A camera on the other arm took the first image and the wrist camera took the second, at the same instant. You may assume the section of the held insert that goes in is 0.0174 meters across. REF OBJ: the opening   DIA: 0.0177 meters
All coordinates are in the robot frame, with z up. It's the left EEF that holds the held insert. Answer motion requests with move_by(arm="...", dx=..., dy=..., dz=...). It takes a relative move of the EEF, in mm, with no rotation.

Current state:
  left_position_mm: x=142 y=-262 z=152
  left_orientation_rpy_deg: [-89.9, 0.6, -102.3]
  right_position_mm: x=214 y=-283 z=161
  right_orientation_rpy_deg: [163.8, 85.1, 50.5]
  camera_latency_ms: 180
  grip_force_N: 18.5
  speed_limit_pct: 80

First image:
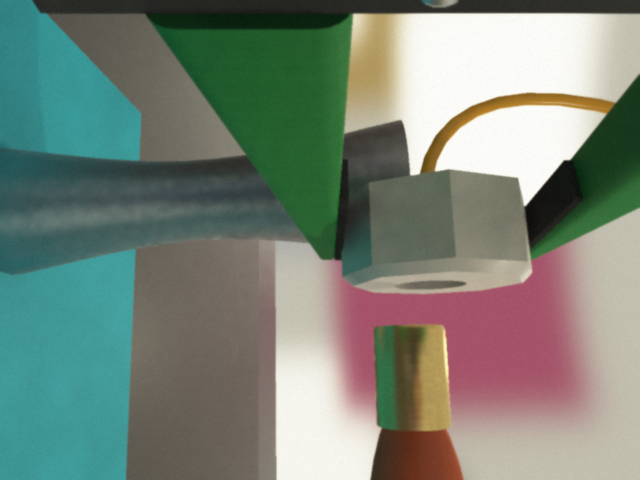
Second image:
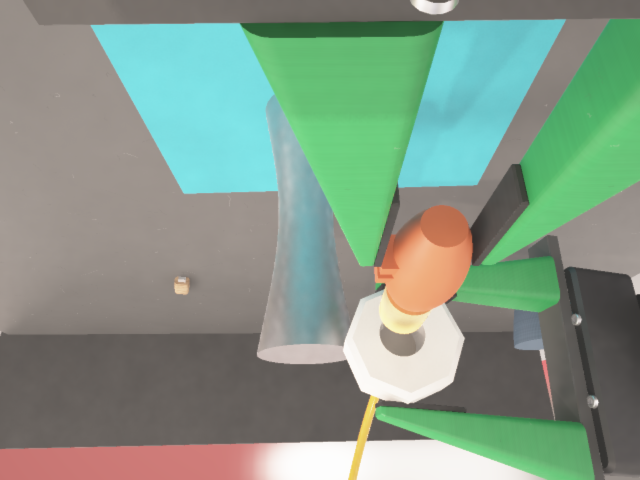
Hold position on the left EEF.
move_by(arm="left", dx=0, dy=0, dz=0)
